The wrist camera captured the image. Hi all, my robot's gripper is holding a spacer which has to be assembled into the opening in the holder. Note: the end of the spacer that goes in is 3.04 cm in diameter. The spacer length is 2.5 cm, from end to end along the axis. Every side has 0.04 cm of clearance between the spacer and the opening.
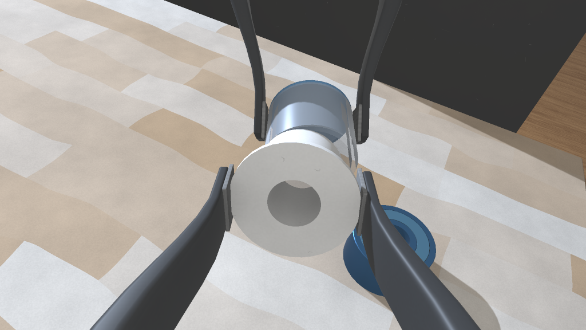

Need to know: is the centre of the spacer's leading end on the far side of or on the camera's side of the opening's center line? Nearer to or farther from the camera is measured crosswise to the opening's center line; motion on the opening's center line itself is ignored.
camera's side
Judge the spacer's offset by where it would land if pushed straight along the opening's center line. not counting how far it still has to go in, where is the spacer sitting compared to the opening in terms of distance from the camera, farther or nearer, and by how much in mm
nearer, 2 mm
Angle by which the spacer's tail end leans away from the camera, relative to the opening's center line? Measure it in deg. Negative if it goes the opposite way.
-19
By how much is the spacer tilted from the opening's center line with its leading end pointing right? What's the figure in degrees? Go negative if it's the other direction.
5
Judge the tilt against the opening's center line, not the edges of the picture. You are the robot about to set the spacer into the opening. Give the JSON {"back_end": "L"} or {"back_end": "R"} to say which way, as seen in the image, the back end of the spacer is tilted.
{"back_end": "L"}
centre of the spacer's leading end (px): (301, 168)
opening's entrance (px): (310, 162)
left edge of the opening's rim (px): (269, 162)
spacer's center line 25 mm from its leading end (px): (293, 203)
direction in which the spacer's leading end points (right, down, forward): [0.11, -0.43, 0.90]
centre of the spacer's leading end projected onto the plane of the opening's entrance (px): (301, 158)
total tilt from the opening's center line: 19°
